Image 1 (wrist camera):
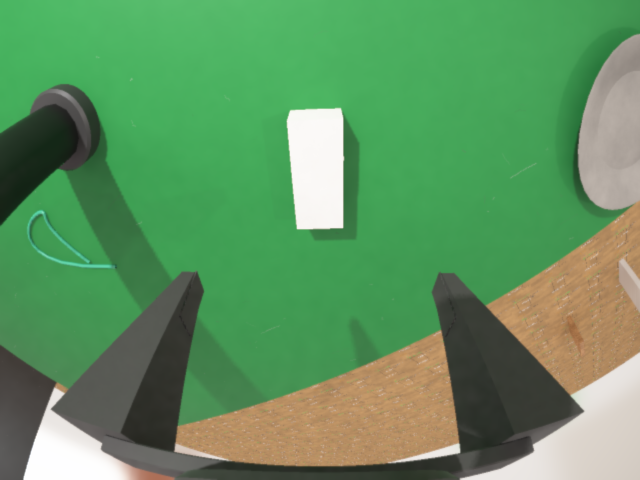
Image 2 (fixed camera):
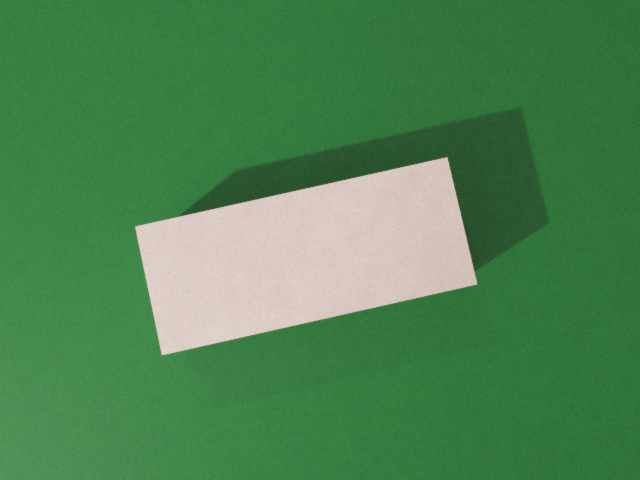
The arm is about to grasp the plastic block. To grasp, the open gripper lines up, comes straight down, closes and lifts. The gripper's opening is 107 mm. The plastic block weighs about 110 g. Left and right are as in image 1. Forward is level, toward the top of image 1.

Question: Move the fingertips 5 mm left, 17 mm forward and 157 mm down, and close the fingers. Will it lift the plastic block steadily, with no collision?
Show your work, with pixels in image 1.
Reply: Open fingertips: (248, 125) and (378, 126)
Their height above the table: 8 mm
Way in: clear.
The fingers overlap it by 20 mm from their tips.
Width at the pads: 42 mm
Once gripped, the pads press on it head-on.
Weight: about 110 g
Center of mass: (317, 171), 40 mm horizontally from the middle of where it's gripped
The pads can hold that.
Answer: Yes.

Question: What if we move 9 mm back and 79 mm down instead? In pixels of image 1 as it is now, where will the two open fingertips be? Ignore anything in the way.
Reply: (237, 202) and (399, 203)

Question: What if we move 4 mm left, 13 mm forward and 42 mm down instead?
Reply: (210, 206) and (412, 207)

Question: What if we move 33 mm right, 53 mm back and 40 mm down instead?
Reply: (287, 292) and (446, 290)

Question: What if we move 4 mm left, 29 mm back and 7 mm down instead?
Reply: (211, 309) and (411, 310)

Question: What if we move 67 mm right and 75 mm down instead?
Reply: (340, 193) and (493, 198)

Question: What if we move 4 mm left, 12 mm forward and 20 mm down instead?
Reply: (198, 233) and (421, 234)

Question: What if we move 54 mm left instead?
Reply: (109, 276) and (317, 284)

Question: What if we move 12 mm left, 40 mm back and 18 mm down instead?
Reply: (208, 305) and (391, 307)
